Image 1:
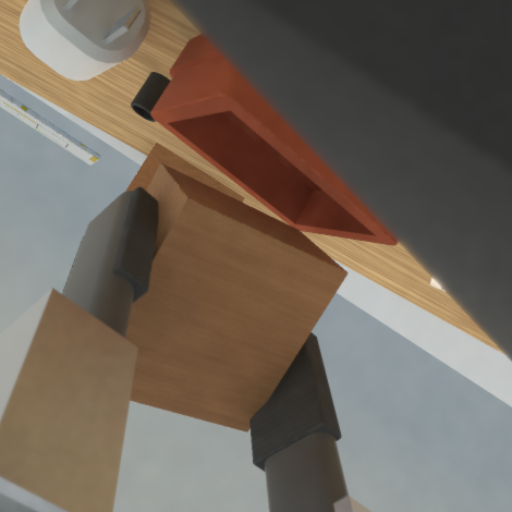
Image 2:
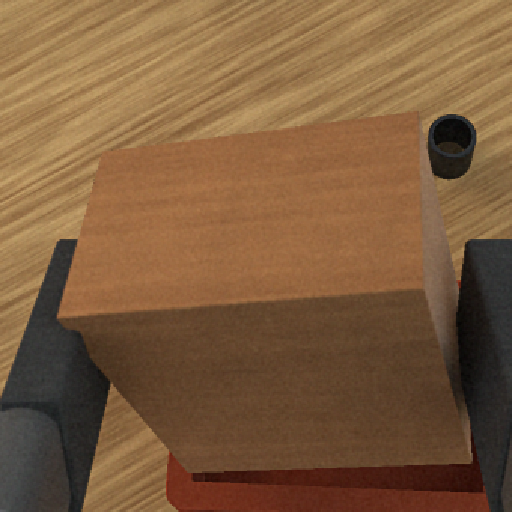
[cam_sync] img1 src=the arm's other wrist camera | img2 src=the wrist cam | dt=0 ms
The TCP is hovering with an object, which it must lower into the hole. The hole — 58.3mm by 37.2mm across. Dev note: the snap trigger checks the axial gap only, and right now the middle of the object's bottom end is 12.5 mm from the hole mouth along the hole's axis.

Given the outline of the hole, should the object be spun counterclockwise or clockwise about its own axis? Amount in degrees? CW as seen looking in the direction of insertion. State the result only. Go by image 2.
2 degrees clockwise

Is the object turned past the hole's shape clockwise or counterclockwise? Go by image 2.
counterclockwise
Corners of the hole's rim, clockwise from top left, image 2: (205, 299), (477, 304), (484, 493), (191, 481)
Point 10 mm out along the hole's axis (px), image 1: (252, 206)
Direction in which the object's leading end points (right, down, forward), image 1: [0.48, -0.86, -0.17]
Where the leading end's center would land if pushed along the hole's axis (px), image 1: (273, 180)
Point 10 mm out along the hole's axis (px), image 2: (334, 384)

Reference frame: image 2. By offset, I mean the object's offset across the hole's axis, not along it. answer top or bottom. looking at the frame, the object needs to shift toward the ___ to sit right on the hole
top

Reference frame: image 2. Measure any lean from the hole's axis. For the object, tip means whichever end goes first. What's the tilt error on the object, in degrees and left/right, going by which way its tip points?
9° right

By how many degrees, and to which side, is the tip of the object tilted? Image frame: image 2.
9° to the right
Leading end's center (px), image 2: (328, 387)
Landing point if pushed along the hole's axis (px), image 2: (332, 395)

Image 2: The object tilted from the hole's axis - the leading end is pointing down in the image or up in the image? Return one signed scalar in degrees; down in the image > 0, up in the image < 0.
20

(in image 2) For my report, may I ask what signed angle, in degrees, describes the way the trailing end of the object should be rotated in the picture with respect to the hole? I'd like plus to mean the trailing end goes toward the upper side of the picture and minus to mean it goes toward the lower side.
-20°
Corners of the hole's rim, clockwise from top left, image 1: (166, 123), (230, 110), (376, 235), (295, 224)

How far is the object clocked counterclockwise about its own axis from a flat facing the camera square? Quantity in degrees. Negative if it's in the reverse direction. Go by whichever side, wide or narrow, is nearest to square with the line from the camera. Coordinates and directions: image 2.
-26
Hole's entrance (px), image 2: (337, 391)
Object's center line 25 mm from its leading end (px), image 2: (296, 321)
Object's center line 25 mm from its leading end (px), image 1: (210, 289)
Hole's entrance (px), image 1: (268, 178)
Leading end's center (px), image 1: (252, 216)
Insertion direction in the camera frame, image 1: [0.50, -0.84, 0.21]

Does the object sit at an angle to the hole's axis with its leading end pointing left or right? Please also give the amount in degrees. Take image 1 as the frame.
1 degree right
